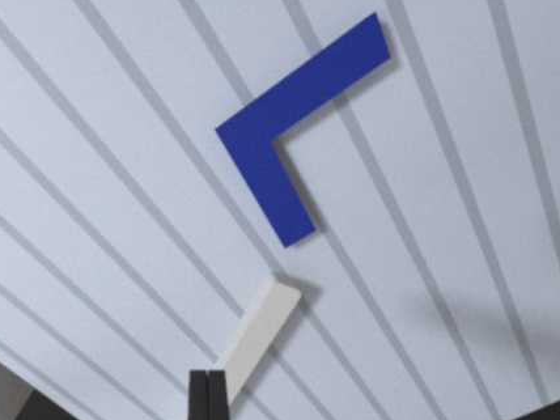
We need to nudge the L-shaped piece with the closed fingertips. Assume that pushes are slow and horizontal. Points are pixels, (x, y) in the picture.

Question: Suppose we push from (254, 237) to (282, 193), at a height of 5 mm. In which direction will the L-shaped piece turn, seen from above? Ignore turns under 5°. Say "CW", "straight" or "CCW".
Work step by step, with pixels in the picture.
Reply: In the picture, it goes mostly up.
The center of mass is at (288, 140).
The push's line passes right of the center of mass.
Pushing up, right of the center of mass, turns it counterclockwise.
Answer: CCW
